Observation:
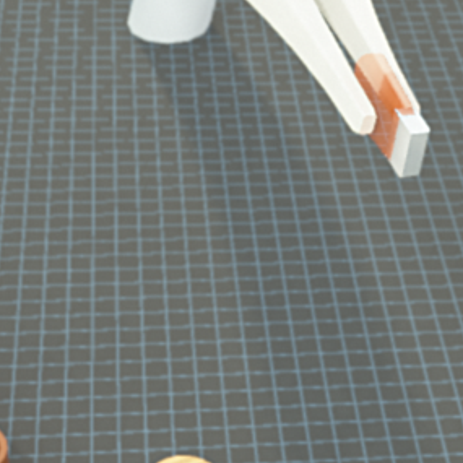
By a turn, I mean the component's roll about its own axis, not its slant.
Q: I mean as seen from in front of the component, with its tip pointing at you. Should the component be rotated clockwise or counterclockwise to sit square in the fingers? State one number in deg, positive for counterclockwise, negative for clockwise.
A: -4
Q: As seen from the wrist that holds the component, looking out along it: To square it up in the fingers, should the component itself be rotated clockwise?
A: No
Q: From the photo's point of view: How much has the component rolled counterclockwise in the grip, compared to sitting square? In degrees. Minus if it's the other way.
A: 4
